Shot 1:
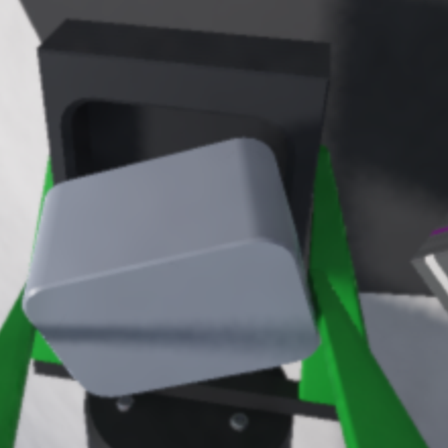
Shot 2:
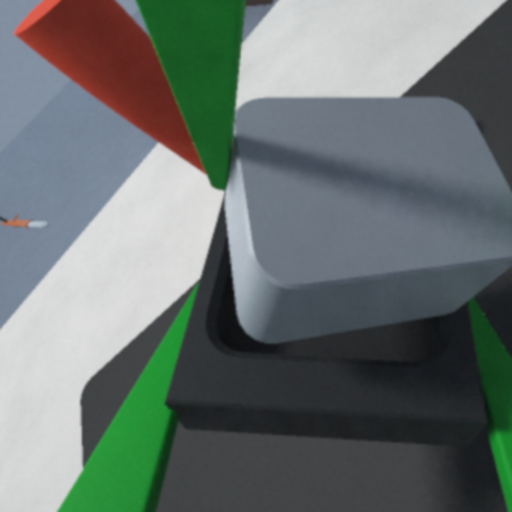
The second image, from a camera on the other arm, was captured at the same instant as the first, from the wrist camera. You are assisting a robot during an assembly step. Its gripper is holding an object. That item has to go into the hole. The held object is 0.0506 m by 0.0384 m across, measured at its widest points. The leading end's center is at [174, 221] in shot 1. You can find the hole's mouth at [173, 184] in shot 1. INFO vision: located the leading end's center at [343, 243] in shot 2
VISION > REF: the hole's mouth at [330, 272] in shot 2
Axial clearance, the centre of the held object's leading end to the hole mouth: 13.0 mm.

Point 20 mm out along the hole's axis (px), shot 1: [153, 239]
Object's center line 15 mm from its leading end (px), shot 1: [175, 274]
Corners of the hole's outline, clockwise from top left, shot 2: [241, 206], [428, 213], [446, 359], [207, 346]
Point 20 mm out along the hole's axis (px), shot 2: [329, 223]
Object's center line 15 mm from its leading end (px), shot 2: [362, 209]
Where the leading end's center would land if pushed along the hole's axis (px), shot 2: [343, 274]
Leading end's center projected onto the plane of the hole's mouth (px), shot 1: [186, 187]
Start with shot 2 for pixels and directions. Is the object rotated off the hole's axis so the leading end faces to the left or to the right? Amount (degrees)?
13.4° left
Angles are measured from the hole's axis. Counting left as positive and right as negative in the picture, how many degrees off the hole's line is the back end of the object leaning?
-13.4°
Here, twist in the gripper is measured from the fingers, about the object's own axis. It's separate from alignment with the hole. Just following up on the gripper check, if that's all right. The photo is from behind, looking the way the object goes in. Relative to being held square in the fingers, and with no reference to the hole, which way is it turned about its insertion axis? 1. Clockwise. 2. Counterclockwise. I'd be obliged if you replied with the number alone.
2
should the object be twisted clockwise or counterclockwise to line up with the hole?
clockwise
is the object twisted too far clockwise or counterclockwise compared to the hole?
counterclockwise
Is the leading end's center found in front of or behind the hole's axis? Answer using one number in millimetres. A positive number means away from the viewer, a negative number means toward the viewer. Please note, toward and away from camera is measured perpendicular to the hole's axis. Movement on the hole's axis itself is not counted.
-0.3
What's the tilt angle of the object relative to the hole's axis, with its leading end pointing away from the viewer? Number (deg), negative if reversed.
6.5
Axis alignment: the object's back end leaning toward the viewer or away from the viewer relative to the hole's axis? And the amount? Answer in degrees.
6.5° toward
